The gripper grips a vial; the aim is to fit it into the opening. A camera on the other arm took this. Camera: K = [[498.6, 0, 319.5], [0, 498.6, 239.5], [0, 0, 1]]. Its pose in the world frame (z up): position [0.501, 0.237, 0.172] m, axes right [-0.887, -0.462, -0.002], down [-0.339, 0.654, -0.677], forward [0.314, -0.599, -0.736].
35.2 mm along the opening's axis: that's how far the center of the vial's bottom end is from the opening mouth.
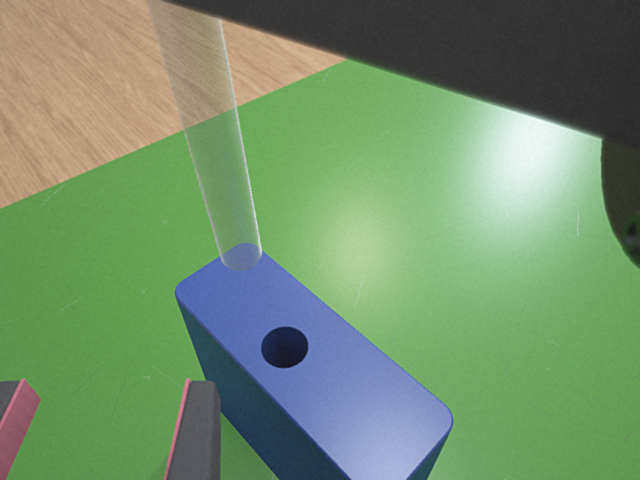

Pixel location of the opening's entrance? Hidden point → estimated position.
(284, 346)
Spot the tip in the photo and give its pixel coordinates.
(241, 255)
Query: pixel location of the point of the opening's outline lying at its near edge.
(288, 368)
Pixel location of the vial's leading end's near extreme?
(243, 270)
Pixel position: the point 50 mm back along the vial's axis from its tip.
(192, 46)
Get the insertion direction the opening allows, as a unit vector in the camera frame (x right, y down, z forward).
[0.00, 0.68, 0.74]
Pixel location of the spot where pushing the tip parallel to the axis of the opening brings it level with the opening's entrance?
(256, 339)
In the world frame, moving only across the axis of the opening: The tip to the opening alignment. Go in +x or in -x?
-x
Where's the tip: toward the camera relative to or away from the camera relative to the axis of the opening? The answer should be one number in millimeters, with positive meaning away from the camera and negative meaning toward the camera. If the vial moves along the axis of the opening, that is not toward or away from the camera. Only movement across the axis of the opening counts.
3.5
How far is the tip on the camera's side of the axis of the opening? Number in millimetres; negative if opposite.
-3.5
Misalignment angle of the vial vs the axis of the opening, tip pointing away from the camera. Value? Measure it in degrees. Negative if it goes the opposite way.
4
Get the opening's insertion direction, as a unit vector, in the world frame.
[0.00, 0.00, -1.00]
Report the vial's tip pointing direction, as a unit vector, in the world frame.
[0.02, -0.07, -1.00]
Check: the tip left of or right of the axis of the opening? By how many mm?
Left, 7.1 mm
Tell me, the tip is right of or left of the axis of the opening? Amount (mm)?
Left, 7.1 mm
